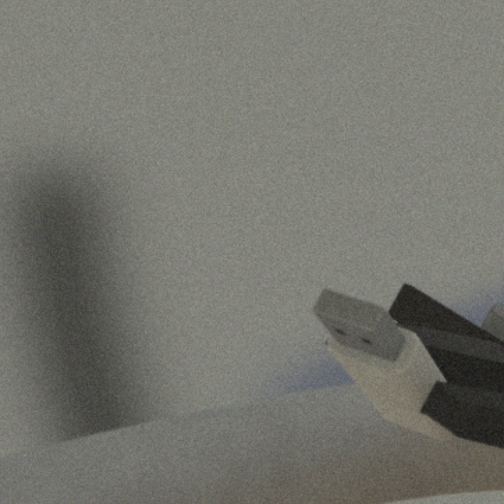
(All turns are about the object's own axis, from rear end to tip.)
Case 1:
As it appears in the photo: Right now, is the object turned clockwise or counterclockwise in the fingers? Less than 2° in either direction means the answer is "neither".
counterclockwise

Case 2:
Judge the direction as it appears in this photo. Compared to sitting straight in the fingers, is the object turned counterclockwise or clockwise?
counterclockwise

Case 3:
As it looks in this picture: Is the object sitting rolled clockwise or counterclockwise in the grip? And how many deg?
counterclockwise, 13°
